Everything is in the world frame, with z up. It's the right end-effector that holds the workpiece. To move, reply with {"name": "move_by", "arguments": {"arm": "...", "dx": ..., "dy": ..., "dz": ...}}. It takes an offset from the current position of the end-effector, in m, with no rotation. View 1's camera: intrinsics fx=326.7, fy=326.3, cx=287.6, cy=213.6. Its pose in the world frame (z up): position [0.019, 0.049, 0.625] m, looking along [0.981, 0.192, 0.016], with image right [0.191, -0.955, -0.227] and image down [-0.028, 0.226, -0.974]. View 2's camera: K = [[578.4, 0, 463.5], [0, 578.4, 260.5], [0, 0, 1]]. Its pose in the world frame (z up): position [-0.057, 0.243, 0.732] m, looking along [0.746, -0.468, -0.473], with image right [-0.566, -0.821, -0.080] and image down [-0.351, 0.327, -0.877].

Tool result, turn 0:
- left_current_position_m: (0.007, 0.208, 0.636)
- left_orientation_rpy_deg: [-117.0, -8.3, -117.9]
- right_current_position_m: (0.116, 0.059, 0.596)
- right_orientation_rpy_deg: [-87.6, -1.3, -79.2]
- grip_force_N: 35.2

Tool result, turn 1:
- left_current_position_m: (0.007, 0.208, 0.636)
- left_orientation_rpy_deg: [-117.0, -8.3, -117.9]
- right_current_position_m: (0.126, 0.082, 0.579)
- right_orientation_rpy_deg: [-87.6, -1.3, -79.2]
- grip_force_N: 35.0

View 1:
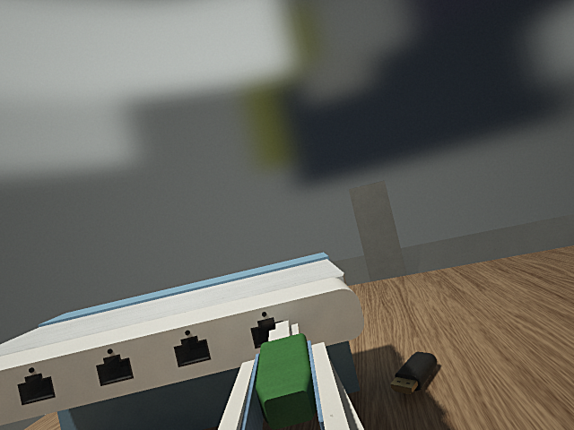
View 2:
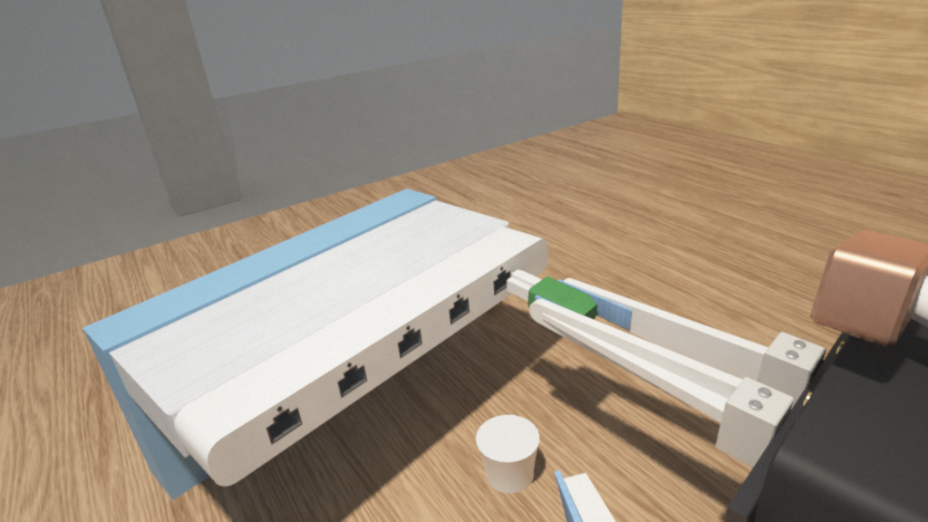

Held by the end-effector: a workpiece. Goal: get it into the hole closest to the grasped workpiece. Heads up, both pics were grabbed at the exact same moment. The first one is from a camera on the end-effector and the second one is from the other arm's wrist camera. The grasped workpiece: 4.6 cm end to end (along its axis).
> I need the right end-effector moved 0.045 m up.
{"name": "move_by", "arguments": {"arm": "right", "dx": 0.000, "dy": 0.000, "dz": 0.045}}
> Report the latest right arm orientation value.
[-87.6, -1.3, -79.2]
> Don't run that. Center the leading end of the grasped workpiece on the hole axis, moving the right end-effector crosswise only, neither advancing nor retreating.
{"name": "move_by", "arguments": {"arm": "right", "dx": -0.001, "dy": 0.007, "dz": 0.001}}
